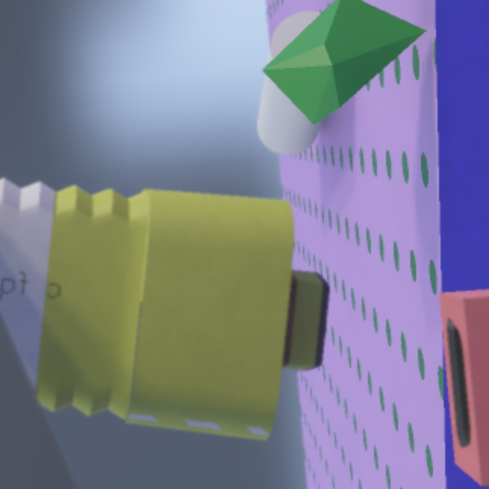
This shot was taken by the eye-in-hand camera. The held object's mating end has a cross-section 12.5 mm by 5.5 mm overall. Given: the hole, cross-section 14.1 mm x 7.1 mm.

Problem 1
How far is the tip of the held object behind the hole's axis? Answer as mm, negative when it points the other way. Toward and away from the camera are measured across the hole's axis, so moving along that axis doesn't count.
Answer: 4.1
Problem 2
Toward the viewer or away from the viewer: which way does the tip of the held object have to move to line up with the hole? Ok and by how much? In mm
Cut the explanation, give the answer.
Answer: 4.1 mm toward
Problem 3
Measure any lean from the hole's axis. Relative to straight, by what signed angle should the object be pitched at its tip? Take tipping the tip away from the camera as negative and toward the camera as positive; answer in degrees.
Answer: +10°
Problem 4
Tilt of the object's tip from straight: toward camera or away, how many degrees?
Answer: Away, 10°
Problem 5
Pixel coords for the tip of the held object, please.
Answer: [320, 323]
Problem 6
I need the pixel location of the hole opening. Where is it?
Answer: [459, 384]
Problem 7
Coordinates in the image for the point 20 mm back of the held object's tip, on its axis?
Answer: [159, 307]
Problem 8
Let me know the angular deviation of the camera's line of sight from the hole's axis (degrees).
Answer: 79
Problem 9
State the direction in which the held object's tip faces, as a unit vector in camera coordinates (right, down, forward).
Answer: [0.99, 0.10, -0.02]
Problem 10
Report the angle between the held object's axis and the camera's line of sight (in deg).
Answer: 75
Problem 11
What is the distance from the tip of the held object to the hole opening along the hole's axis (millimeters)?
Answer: 14.6
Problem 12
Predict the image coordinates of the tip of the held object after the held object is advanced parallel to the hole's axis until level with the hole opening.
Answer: [444, 315]
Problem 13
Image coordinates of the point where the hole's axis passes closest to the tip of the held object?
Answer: [331, 392]
